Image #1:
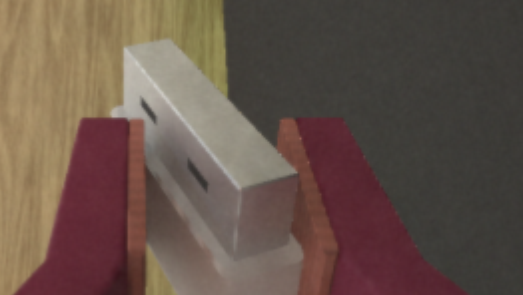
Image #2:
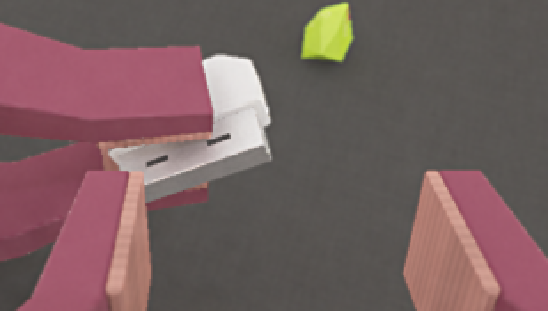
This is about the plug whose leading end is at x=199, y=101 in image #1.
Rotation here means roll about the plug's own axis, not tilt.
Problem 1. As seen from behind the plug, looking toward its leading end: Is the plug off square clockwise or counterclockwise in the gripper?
clockwise
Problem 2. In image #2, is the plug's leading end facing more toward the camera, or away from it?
toward
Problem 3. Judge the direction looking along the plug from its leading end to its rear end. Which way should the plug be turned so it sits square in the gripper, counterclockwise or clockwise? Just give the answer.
clockwise
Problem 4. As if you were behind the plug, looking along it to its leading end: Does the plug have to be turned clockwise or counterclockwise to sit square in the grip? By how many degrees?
22 degrees counterclockwise
